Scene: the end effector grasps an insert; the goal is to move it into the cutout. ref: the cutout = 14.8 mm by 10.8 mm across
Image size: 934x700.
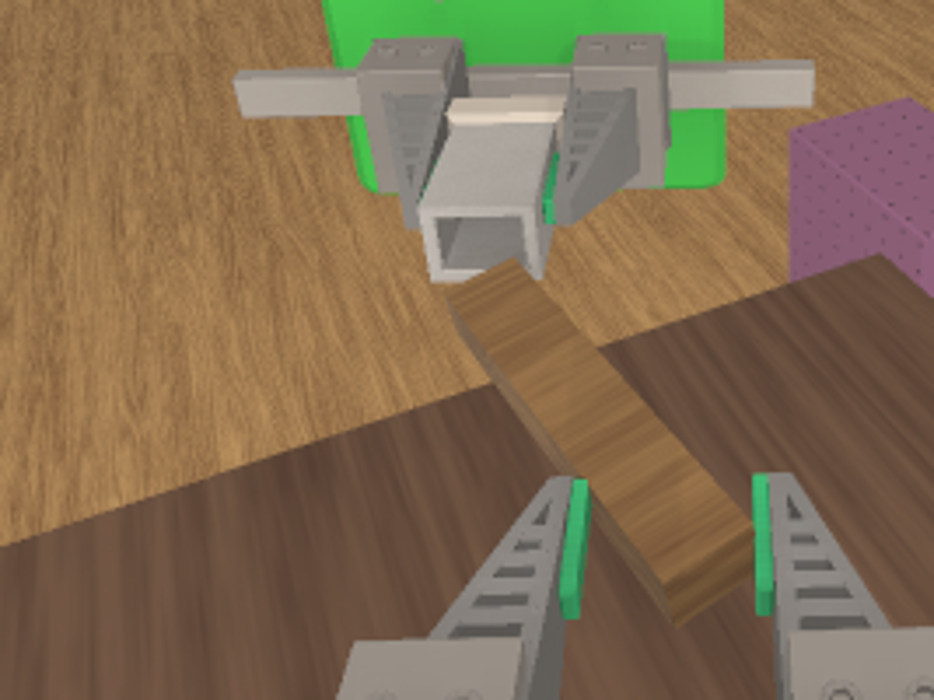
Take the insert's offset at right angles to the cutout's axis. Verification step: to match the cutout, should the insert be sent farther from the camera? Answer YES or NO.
NO
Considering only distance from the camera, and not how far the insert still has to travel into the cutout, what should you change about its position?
Move it closer to the camera
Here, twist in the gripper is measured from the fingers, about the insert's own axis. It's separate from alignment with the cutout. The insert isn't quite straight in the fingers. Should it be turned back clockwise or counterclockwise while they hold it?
It should be turned back clockwise, 7.7 degrees.
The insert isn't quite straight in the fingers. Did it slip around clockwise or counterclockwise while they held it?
It slipped around counterclockwise, 7.7 degrees.
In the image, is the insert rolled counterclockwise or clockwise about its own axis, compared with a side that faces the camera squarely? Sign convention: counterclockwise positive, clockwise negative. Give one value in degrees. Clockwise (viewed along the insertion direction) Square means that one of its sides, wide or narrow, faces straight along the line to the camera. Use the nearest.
-16.1
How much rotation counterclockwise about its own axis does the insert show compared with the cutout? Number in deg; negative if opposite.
7.5
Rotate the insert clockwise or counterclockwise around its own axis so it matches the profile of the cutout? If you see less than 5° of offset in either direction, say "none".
Clockwise
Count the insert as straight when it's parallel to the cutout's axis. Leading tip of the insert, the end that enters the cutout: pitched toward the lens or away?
Away
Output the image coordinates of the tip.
[485, 294]
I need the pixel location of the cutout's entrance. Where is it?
[481, 244]
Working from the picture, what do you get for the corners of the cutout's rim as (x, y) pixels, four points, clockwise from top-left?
[434, 219], [520, 217], [527, 269], [443, 271]
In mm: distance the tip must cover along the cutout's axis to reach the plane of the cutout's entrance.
10 mm
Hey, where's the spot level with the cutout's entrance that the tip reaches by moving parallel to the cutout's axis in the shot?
[495, 261]
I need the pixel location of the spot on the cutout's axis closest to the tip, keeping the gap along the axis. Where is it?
[470, 277]
